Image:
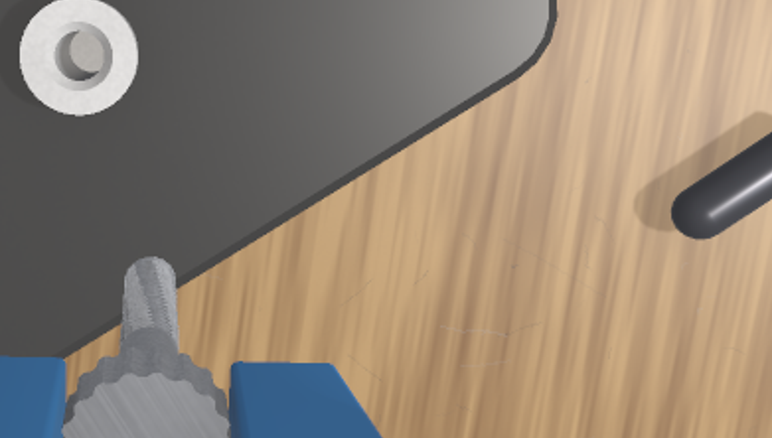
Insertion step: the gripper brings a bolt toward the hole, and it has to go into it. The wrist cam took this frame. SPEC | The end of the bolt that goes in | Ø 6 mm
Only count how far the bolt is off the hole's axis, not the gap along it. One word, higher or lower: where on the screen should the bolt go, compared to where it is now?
higher
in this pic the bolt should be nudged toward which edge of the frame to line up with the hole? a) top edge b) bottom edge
a
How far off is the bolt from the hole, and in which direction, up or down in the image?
24.0 mm down
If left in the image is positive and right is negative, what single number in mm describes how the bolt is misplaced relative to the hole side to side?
-11.1 mm
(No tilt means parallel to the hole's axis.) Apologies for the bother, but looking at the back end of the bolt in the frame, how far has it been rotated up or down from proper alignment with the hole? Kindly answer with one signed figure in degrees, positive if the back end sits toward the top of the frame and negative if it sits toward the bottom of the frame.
-7°
